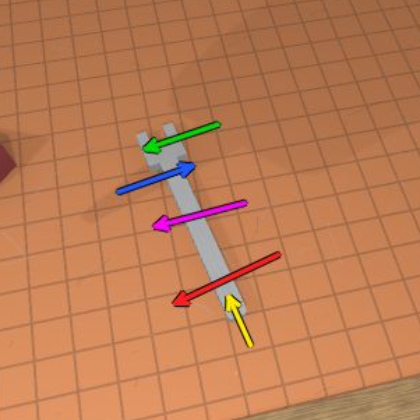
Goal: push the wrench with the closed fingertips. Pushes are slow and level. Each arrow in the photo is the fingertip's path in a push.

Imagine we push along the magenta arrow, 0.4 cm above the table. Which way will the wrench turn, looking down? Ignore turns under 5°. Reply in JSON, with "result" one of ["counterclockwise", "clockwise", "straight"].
{"result": "clockwise"}
